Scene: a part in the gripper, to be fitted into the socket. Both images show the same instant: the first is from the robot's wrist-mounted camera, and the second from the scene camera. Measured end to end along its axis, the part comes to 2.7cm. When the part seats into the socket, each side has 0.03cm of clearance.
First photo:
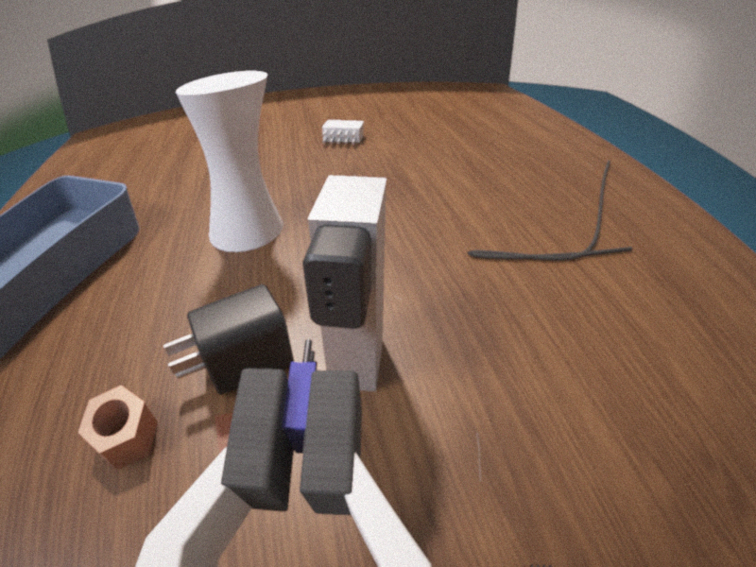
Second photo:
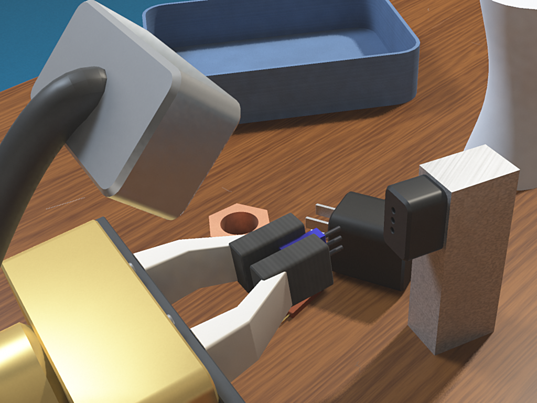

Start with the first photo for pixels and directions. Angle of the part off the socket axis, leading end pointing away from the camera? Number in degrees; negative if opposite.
-4
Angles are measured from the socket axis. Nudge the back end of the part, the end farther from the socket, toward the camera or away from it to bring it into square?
Toward the camera
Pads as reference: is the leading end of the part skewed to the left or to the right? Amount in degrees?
0 deg
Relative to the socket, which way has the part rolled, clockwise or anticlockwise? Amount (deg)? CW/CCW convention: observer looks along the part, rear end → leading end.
anticlockwise, 1 deg
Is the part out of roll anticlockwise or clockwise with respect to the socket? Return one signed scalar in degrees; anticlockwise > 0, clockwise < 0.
1
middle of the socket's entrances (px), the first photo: (328, 293)
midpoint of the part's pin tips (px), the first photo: (311, 352)
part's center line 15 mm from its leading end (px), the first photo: (305, 400)
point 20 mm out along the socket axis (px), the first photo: (315, 340)
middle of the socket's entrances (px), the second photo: (392, 220)
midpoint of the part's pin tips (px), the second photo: (340, 237)
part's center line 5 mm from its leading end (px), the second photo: (330, 243)
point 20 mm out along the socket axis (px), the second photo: (350, 234)
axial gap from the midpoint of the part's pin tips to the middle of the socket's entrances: 24.4 mm
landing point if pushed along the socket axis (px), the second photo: (392, 220)
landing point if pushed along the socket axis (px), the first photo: (328, 293)
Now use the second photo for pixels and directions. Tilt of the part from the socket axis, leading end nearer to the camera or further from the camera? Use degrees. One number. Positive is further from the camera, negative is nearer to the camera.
0
